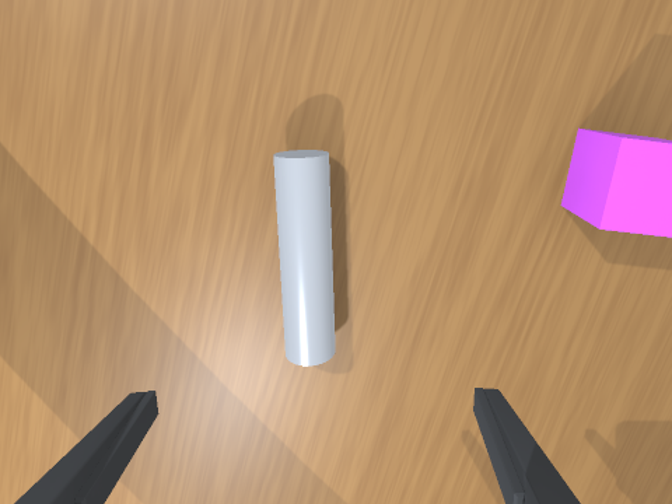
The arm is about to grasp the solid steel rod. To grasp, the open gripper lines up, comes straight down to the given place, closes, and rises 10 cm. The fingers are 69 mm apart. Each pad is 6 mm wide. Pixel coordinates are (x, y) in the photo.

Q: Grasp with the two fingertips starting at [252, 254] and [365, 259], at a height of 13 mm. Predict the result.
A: It's held firmly, and lifts cleanly.
